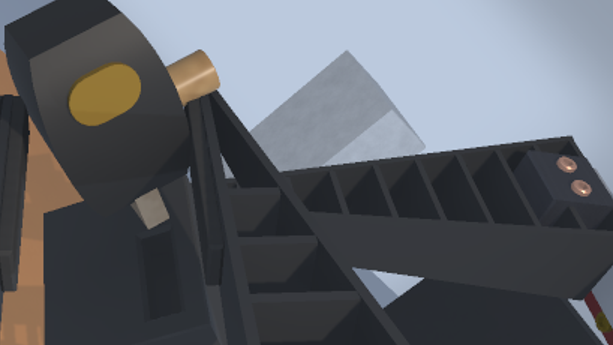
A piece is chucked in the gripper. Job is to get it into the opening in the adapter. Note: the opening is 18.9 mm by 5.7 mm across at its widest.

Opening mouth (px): [159, 270]
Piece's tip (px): [142, 201]
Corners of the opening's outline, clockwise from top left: [139, 236], [168, 227], [180, 308], [148, 317]
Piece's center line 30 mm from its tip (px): [79, 62]
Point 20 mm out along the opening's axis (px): [119, 198]
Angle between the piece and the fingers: 94°
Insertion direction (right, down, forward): [0.35, 0.67, 0.66]
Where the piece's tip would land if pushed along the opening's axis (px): [156, 229]
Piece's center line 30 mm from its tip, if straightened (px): [79, 80]
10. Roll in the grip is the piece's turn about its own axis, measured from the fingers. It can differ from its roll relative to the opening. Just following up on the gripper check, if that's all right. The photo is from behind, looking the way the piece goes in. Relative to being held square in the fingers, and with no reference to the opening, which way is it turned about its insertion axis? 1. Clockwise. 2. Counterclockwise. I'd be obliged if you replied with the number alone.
2
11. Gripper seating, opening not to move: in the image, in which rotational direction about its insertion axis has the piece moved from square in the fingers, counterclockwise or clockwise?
Counterclockwise
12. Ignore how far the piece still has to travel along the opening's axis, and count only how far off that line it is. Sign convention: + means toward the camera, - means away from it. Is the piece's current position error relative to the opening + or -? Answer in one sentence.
The error is -.
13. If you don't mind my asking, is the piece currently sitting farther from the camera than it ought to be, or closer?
farther
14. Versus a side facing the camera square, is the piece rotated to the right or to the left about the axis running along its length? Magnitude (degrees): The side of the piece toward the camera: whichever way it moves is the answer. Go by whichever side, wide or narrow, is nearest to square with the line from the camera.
Right, 7°
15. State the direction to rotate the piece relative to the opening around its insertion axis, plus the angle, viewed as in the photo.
clockwise, 20°
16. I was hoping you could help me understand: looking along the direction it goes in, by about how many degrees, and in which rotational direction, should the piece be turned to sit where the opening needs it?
20° clockwise
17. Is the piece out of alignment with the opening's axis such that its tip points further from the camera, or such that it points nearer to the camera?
Nearer
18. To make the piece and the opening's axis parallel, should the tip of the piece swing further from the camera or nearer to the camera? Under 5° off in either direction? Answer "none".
Further
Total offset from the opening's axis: 9.9 mm
